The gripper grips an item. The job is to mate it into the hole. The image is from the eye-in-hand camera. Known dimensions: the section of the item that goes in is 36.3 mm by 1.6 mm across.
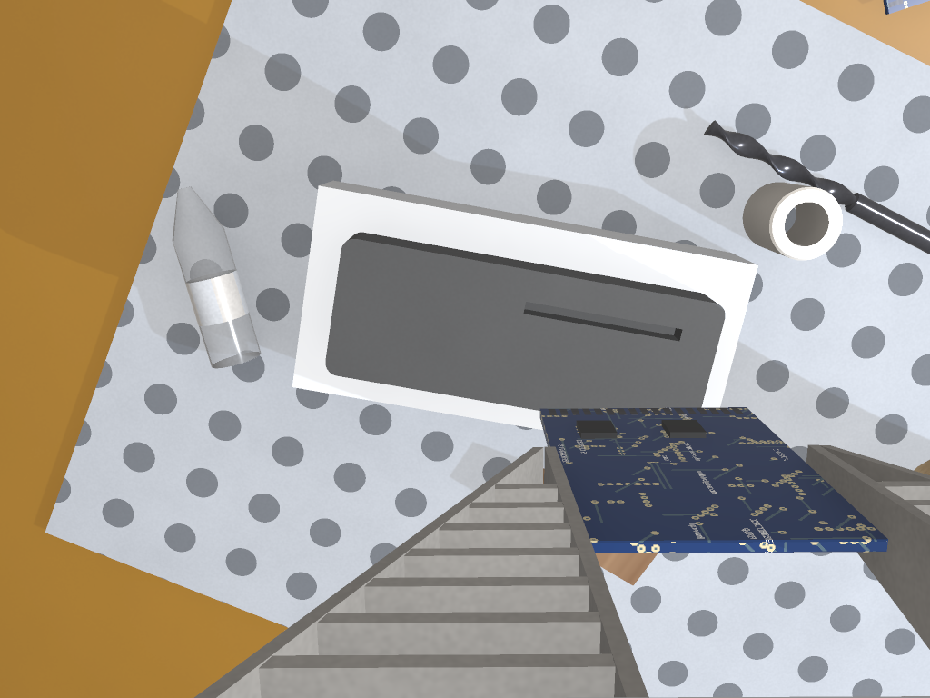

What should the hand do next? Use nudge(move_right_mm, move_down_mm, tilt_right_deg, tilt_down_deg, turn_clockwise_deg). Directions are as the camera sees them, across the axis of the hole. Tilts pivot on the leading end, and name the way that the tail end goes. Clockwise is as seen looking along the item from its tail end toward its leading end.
nudge(0.8, -4.6, 0, 1, 11)
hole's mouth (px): [603, 321]
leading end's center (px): [642, 412]
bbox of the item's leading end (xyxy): [539, 406, 746, 417]
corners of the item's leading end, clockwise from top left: [539, 408], [746, 406], [745, 415], [539, 417]
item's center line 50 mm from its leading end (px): [727, 539]
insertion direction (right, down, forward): [0.01, -0.25, 0.97]
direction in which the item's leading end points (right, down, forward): [0.00, -0.24, 0.97]
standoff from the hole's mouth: 52.4 mm
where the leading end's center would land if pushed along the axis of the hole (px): [599, 340]
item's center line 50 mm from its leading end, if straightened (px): [725, 547]
